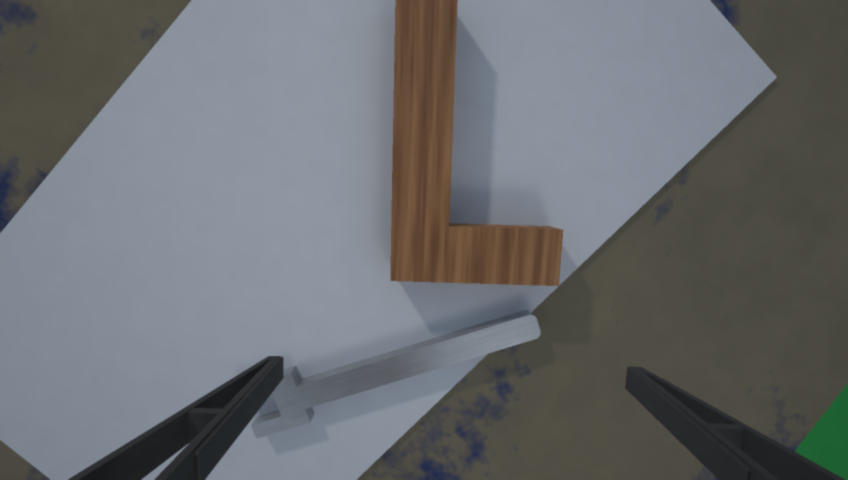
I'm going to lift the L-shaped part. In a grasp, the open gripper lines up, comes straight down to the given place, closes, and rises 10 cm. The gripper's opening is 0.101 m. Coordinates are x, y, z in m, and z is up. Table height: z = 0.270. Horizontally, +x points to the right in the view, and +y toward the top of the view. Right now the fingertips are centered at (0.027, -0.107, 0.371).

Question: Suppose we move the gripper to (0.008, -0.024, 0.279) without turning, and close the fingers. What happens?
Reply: It's held firmly, and lifts cleanly.

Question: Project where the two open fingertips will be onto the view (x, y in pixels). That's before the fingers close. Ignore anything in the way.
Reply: (308, 131) and (504, 136)

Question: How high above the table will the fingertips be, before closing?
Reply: 0.009 m

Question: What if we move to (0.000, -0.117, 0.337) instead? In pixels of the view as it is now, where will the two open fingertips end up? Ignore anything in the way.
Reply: (249, 350) and (507, 357)

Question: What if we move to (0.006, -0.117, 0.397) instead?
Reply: (151, 462) and (592, 475)

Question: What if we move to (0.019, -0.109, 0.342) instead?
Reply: (293, 334) and (562, 342)

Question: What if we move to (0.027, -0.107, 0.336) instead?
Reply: (318, 324) and (577, 332)
